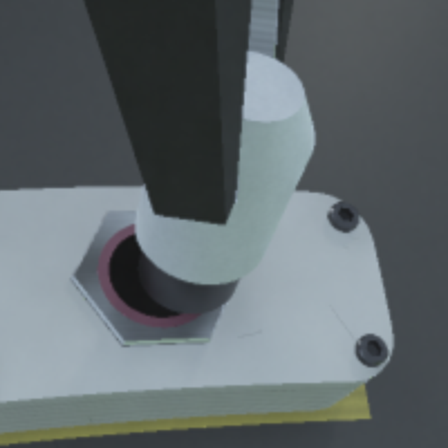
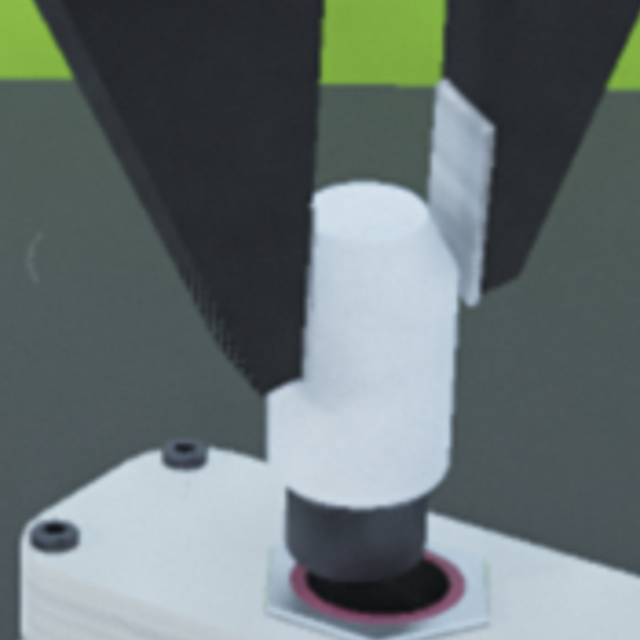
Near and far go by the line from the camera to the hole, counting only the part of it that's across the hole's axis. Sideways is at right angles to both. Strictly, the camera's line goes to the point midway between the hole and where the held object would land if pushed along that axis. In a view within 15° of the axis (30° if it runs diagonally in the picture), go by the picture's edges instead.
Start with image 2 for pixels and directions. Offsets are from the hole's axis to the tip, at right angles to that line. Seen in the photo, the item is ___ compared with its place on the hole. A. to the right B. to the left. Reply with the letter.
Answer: B

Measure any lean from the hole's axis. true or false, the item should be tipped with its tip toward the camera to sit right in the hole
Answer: true

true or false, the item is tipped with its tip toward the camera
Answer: false

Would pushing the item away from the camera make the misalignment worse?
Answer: Yes

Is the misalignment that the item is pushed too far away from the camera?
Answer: Yes

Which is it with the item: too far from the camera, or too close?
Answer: Too far from the camera, 4 mm.
